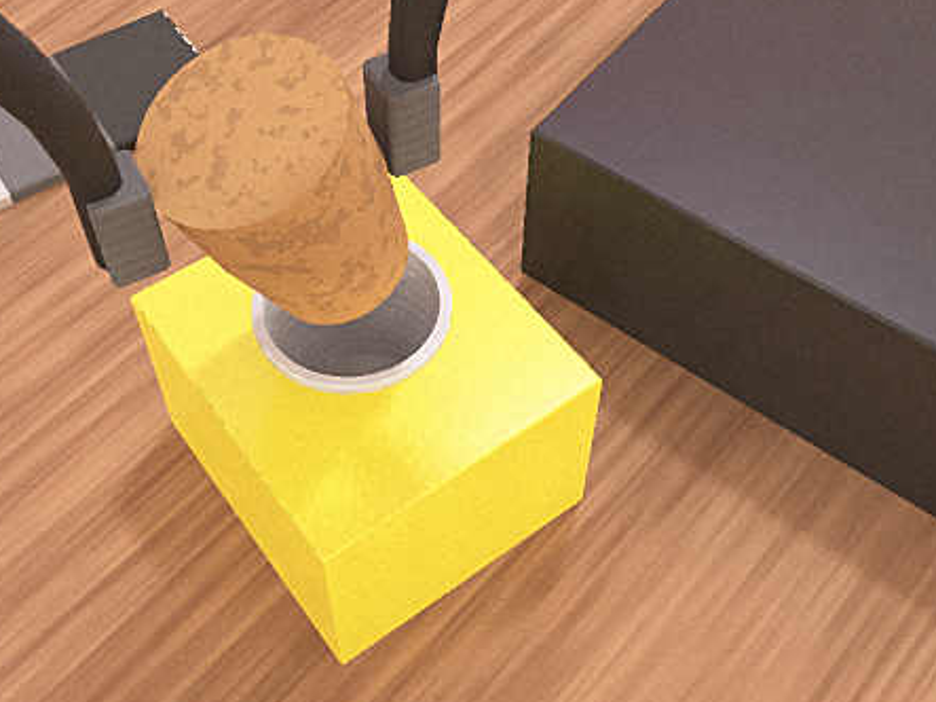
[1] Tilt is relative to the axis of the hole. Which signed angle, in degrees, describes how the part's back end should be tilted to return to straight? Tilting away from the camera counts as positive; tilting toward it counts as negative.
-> +8°
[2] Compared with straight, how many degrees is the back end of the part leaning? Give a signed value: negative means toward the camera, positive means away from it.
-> -8°
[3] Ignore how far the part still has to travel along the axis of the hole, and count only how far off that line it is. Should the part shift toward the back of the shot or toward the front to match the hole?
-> Toward the back
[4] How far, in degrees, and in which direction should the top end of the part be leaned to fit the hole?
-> 17° to the right
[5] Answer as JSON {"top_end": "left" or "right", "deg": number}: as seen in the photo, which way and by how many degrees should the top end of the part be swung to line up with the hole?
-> {"top_end": "right", "deg": 17}
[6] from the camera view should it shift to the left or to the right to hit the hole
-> to the right
